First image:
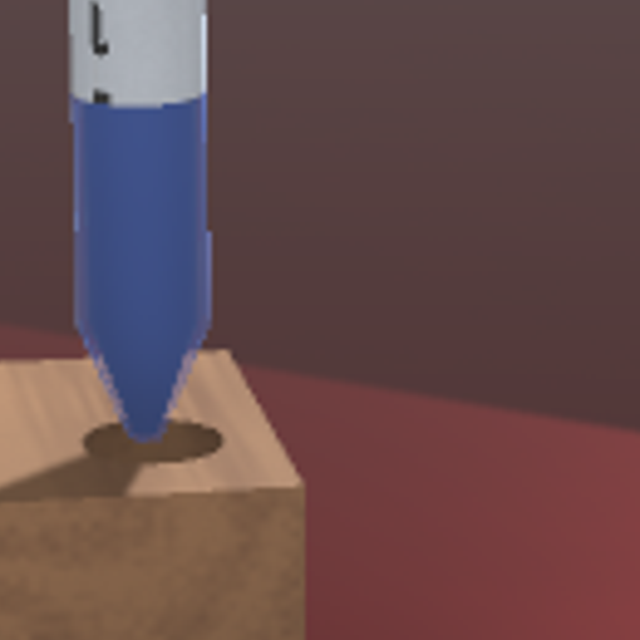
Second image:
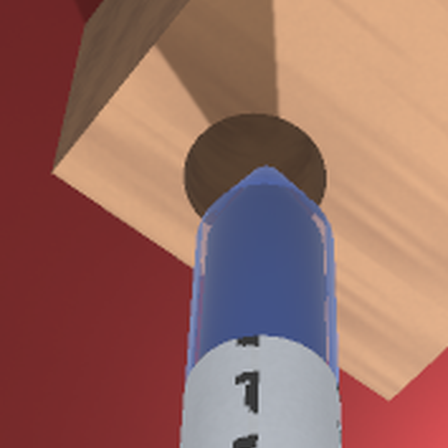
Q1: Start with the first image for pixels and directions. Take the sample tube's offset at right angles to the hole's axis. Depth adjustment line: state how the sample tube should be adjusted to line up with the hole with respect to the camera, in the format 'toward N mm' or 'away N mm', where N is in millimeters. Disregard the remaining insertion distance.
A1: toward 1.0 mm
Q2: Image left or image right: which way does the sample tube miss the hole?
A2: Image left
